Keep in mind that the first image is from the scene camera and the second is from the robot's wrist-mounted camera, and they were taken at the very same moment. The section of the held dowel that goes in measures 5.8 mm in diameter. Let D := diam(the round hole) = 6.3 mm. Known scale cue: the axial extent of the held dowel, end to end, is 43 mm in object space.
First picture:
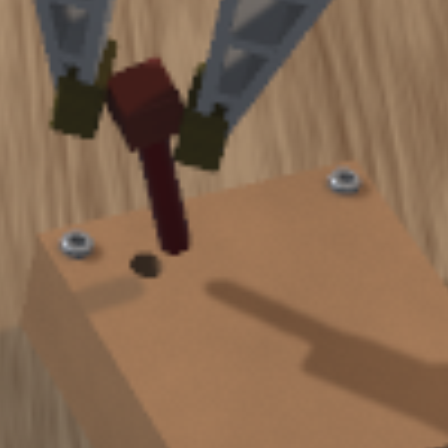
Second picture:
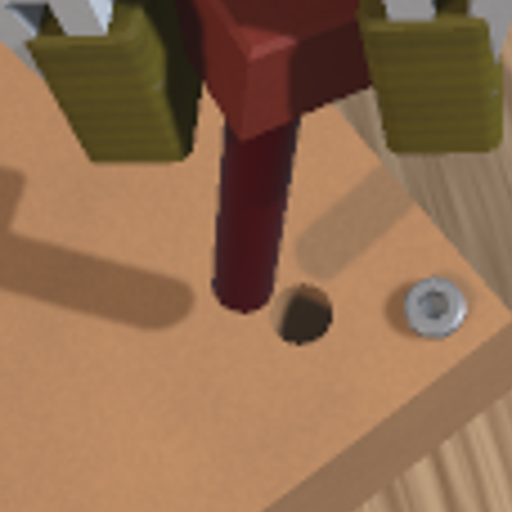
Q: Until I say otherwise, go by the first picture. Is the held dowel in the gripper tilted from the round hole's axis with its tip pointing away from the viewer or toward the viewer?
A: away
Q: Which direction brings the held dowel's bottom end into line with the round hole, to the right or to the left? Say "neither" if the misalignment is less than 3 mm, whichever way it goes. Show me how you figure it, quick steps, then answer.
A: Tip at x=175, y=242, round hole at x=147, y=265
Gap along the axis ≈ 7.8 mm
Pushed straight in, it lands at x=168, y=272
Its miss has a component of 22.5 px to the right
Scale that way ≈ 5.54 px/mm
Offset = 22.5 / 5.54 = 4.1 mm
Final answer: left
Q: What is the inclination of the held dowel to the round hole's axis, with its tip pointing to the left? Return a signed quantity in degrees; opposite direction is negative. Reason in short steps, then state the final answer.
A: Tip at x=175, y=242
30 mm back along its center line: x=151, y=135
If it were straight, that would be at x=202, y=122
The difference has a component of 46.8 px to the left
At about 5.78 px/mm, that's 46.8 / 5.78 = 8.1 mm
Its upper end leans asin(8.1 / 30) = 16° that way, so its tip points to the right
Final answer: -16
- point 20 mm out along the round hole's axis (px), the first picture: x=164, y=187
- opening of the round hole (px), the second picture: x=301, y=314
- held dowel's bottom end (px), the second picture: x=243, y=285
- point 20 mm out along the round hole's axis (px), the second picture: x=257, y=241
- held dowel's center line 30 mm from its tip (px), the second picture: x=265, y=92
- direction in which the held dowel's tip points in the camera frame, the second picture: [-0.22, 0.61, 0.76]
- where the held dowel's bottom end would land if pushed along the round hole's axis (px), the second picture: x=260, y=311
